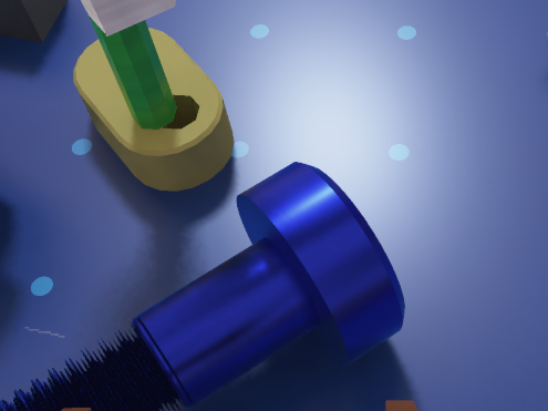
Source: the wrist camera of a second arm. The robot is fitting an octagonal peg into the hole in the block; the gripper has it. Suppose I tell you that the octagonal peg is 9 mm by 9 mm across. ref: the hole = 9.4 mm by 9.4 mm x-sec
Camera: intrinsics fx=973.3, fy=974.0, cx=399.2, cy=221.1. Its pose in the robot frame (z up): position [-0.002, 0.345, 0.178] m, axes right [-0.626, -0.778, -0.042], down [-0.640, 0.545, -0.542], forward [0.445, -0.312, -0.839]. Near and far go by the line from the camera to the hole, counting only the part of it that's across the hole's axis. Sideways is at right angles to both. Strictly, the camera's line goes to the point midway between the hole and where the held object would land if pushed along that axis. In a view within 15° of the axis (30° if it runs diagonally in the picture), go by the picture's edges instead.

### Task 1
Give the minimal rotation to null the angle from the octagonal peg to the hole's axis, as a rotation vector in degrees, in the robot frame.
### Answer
[0, 0, 0]
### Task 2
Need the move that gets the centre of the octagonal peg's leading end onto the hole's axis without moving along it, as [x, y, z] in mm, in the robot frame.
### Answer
[-2.8, -3.9, 0.0]
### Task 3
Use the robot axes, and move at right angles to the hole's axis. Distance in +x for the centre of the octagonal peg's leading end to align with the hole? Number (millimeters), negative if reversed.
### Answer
-2.8
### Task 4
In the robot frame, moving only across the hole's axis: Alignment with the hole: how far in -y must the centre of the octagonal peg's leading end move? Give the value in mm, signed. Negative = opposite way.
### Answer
3.9
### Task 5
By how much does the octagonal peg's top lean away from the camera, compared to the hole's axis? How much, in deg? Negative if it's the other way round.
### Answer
0
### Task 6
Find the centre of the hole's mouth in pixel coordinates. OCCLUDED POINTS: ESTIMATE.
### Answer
(176, 111)
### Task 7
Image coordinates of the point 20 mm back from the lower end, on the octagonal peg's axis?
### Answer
(129, 49)
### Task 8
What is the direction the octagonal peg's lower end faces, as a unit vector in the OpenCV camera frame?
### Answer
[0.04, 0.54, 0.84]
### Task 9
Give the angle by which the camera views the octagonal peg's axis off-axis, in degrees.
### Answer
42°
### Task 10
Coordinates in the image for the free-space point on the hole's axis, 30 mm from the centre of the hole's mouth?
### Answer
(140, 12)
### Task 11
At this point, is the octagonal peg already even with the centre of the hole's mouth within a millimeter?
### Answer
yes
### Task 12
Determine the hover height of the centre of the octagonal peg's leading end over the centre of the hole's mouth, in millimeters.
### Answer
0.2 mm
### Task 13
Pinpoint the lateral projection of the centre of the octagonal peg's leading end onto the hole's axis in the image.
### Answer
(176, 111)
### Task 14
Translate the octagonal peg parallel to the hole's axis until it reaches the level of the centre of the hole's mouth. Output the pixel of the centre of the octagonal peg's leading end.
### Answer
(155, 113)
